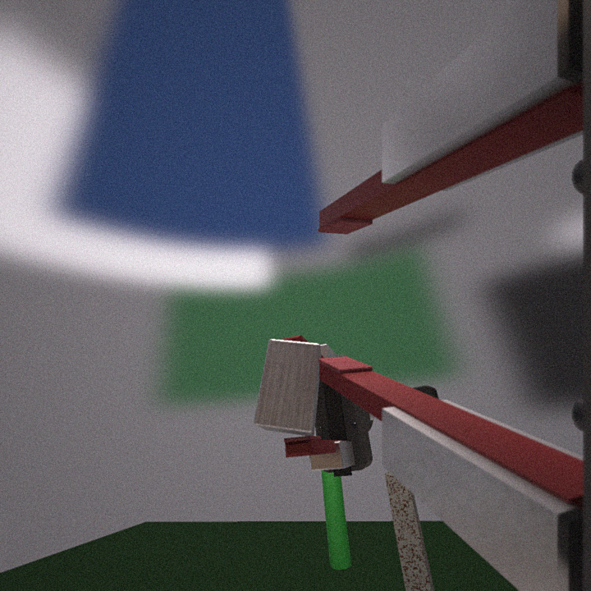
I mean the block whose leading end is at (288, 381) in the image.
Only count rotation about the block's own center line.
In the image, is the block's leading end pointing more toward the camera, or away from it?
Toward
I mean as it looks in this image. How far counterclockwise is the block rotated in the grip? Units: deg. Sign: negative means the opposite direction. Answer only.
-12
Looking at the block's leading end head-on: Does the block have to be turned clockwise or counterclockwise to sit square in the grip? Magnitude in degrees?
Counterclockwise, 12°
